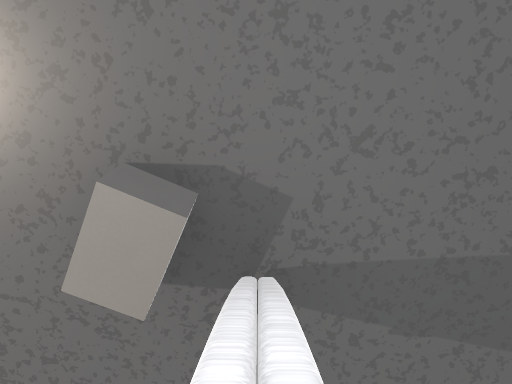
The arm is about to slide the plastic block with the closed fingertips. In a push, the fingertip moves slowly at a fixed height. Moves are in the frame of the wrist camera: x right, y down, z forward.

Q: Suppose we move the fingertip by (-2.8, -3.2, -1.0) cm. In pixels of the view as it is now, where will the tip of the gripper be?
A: (161, 190)

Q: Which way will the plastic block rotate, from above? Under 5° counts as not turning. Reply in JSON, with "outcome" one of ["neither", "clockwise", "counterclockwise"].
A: {"outcome": "counterclockwise"}

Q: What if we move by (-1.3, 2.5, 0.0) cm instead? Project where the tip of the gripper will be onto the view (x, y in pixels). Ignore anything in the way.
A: (215, 370)

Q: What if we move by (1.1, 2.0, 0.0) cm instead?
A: (291, 354)
